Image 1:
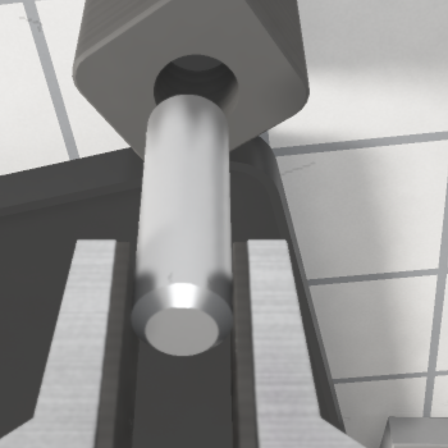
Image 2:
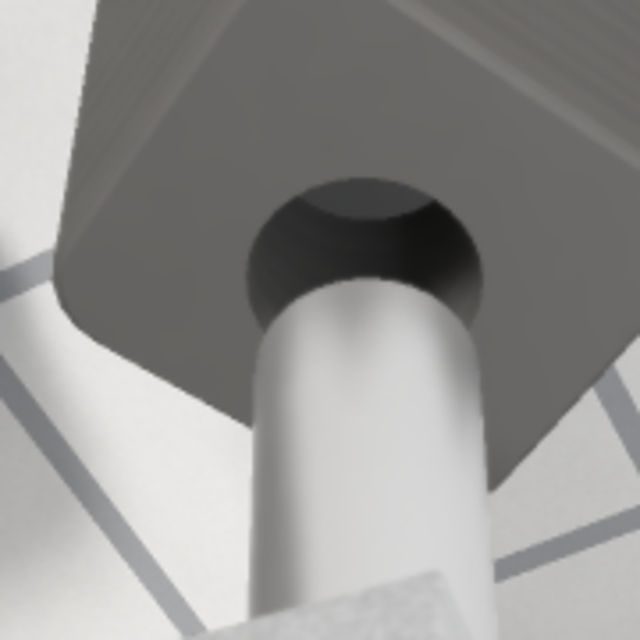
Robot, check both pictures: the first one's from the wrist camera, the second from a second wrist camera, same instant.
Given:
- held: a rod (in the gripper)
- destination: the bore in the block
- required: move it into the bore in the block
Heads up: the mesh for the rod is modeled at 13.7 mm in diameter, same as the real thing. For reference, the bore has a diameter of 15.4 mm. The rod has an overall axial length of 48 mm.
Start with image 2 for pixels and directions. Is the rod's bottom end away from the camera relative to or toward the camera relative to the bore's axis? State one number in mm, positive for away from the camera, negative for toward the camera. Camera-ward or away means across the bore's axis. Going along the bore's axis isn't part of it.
-1.5
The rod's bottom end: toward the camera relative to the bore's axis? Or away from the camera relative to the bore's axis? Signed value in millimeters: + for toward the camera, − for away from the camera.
+1.5
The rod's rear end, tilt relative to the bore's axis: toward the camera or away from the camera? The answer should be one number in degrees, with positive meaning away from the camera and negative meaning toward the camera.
-0.6
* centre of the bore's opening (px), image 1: (196, 93)
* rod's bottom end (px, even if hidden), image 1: (188, 123)
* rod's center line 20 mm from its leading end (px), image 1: (185, 196)
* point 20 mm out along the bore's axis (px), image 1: (195, 162)
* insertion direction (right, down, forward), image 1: [-0.01, -0.74, 0.67]
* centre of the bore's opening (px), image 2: (364, 283)
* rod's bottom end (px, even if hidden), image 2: (366, 356)
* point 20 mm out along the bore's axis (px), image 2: (361, 476)
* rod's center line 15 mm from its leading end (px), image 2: (369, 509)
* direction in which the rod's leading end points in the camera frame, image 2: [-0.03, -0.74, 0.68]
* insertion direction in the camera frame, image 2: [-0.01, -0.74, 0.67]
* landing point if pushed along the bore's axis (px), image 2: (368, 263)
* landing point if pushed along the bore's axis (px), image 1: (188, 89)
